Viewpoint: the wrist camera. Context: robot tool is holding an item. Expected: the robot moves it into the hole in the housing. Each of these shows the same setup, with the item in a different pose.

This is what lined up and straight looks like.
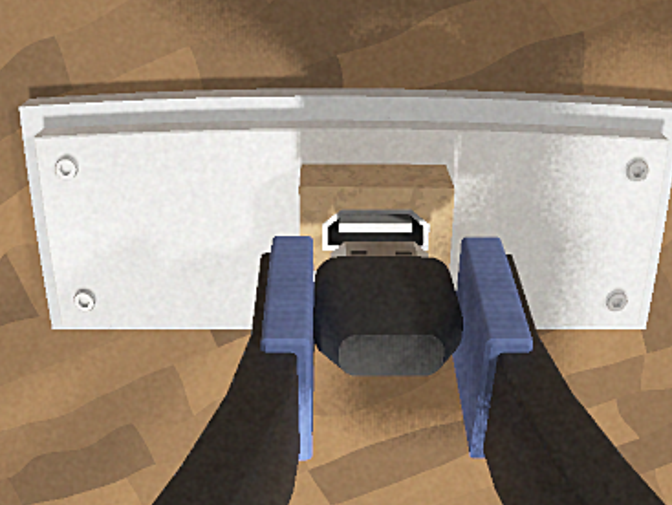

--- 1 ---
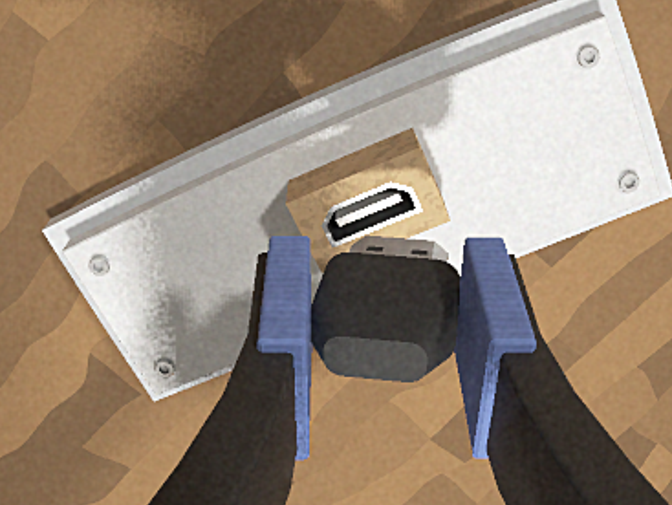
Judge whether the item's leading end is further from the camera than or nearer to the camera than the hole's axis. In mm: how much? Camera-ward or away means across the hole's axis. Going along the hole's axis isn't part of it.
nearer, 1.2 mm
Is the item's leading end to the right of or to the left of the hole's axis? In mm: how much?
right, 3.7 mm
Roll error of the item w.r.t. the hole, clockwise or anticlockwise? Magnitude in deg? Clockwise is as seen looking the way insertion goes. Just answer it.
clockwise, 24.5°

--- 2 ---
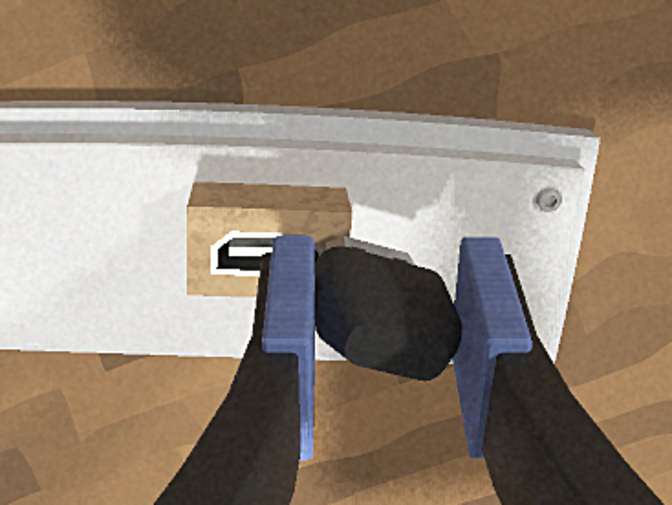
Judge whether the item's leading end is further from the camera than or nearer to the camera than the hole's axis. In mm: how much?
further, 1.9 mm
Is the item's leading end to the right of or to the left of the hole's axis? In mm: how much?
right, 14.7 mm
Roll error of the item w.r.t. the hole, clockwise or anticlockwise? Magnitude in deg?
clockwise, 13.1°

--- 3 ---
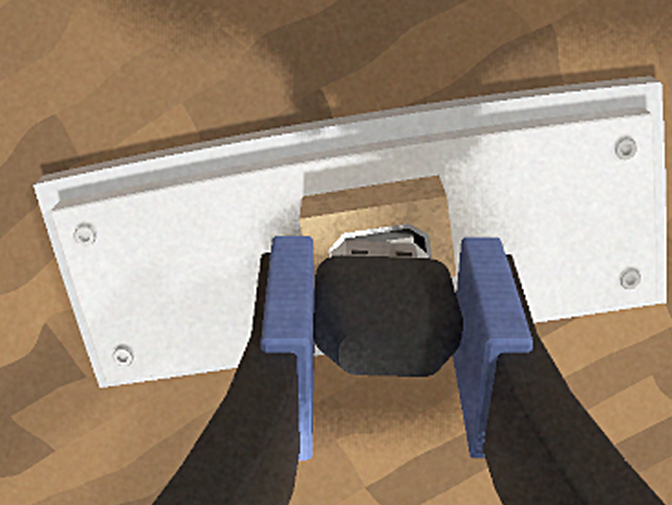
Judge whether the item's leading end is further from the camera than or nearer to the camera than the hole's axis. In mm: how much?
nearer, 4.5 mm
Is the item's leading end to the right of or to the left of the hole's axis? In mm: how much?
left, 0.2 mm
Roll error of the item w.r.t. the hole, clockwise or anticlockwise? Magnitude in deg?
clockwise, 12.2°

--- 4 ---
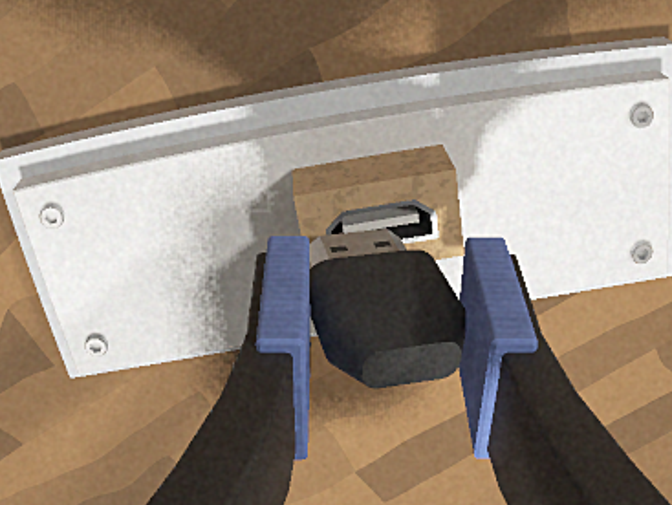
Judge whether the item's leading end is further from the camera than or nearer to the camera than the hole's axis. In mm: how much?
further, 0.2 mm
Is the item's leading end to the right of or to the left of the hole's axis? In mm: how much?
left, 4.7 mm
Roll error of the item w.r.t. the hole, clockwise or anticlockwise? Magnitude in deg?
clockwise, 9.2°
